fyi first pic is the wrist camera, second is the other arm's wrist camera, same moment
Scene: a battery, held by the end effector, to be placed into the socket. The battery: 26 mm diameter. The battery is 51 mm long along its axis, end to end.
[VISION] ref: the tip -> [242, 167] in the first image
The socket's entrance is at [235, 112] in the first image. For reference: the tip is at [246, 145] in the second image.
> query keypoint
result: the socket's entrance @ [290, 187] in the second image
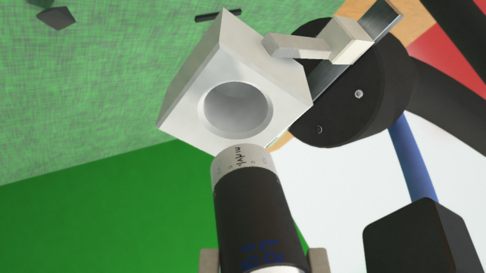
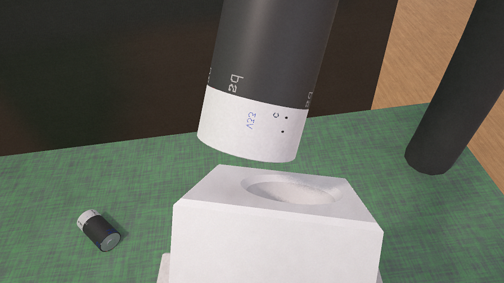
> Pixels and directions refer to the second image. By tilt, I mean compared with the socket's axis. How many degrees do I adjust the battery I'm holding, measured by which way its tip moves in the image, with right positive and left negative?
9°

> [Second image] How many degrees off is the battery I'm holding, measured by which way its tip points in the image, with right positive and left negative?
-9°

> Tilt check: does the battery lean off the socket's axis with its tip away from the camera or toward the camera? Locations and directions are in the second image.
away

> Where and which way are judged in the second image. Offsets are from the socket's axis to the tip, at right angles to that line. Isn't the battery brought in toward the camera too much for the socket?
Yes

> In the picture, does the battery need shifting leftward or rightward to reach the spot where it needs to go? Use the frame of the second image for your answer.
It needs shifting rightward.

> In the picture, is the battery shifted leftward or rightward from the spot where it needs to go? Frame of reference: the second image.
It's shifted leftward.
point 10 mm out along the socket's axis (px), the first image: [235, 128]
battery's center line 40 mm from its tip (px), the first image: [261, 256]
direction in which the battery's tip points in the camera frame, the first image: [-0.15, -0.62, 0.77]
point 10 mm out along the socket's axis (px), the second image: [294, 154]
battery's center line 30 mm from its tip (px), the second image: [274, 27]
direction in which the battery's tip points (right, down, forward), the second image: [-0.23, 0.95, 0.23]
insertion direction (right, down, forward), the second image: [-0.09, 0.99, 0.14]
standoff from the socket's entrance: 13.3 mm
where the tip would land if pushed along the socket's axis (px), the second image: [242, 194]
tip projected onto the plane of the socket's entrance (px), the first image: [242, 144]

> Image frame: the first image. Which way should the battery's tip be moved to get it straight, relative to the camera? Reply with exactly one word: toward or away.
toward

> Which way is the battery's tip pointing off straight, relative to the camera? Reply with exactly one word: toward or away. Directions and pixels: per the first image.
away
